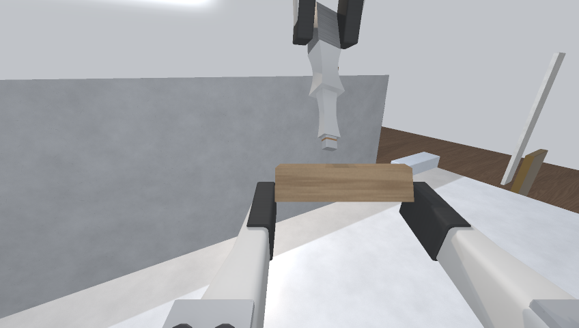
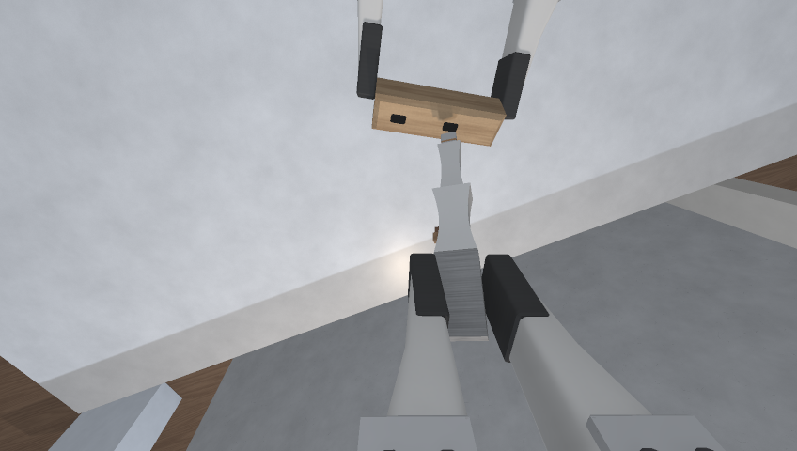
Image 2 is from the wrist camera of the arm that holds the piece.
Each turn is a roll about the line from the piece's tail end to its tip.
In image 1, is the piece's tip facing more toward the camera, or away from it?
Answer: toward

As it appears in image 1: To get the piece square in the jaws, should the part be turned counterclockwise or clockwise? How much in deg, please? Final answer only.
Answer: counterclockwise, 19°

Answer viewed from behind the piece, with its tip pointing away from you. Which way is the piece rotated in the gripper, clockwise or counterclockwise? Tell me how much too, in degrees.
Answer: counterclockwise, 19°

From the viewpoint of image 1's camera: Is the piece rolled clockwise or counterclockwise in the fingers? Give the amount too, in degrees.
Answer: clockwise, 19°

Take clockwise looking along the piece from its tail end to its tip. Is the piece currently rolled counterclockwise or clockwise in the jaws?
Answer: counterclockwise
